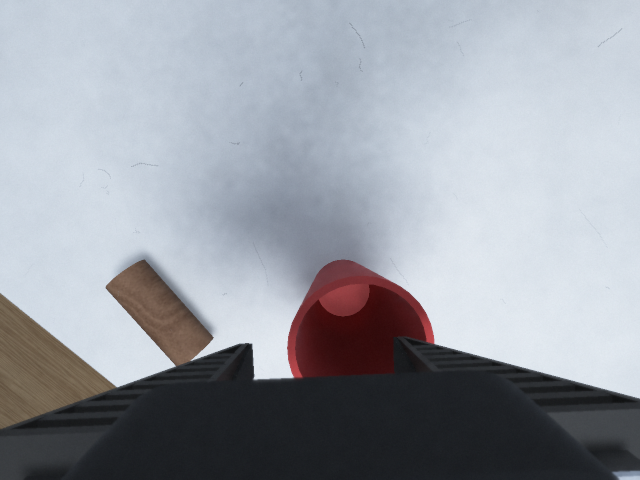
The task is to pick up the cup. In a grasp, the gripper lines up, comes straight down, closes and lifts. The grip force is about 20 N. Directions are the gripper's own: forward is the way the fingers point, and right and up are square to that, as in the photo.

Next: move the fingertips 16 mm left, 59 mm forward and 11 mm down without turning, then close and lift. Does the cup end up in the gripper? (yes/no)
yes
